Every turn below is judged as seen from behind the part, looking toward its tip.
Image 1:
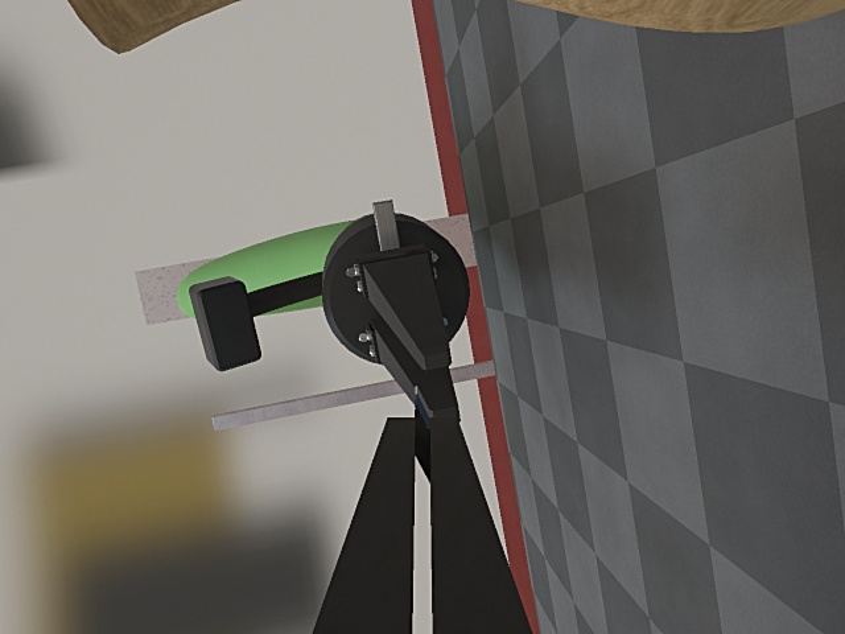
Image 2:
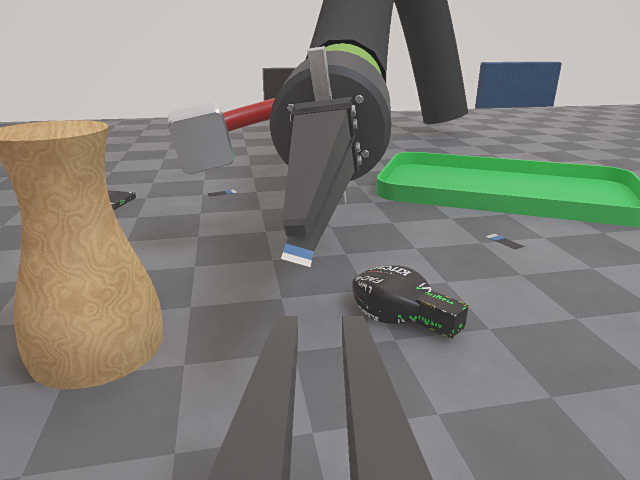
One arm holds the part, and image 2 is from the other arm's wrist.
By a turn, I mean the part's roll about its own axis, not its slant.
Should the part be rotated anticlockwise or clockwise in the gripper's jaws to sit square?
Clockwise
